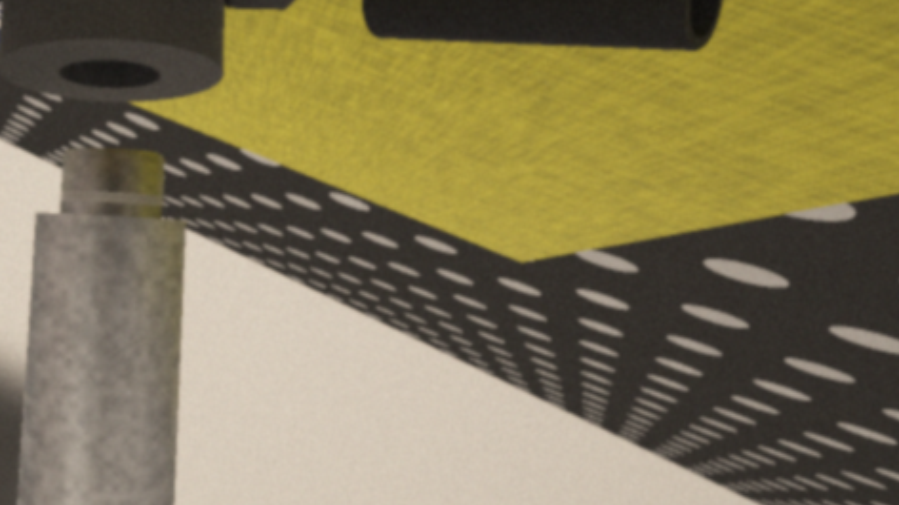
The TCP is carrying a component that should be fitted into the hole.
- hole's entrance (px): (109, 74)
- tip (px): (113, 153)
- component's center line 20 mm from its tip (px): (103, 354)
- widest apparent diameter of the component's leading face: 96 px
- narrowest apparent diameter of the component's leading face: 9 px
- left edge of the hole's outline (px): (58, 73)
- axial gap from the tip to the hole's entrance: 9.6 mm
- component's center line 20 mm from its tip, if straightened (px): (106, 356)
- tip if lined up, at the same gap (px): (106, 160)
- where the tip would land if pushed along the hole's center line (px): (117, 62)
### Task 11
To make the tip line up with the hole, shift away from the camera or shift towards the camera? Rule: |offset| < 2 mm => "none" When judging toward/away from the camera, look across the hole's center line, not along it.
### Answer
away
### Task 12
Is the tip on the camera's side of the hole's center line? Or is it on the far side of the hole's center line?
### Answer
camera's side
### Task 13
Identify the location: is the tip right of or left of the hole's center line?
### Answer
right
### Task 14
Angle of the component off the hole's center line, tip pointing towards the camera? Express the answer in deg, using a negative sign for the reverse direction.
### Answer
4
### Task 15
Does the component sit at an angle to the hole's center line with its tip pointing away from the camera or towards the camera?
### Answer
towards
